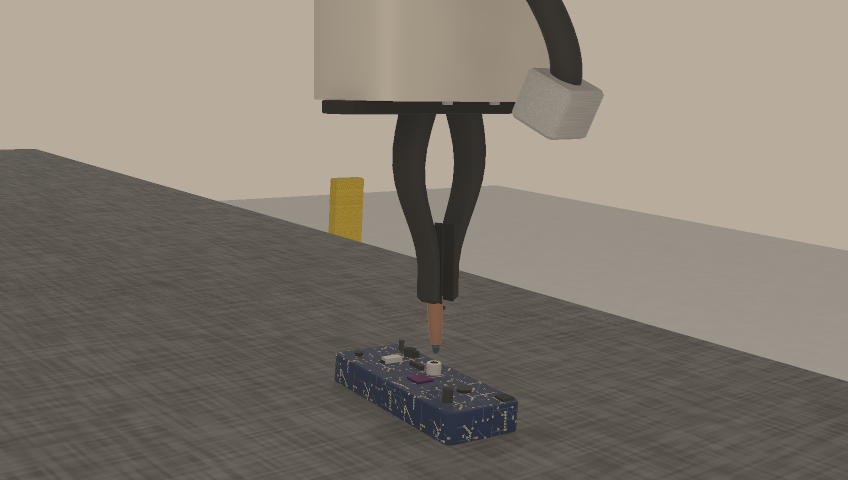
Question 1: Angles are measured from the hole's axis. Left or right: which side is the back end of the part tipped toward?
Left
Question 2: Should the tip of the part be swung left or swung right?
It should be swung left.
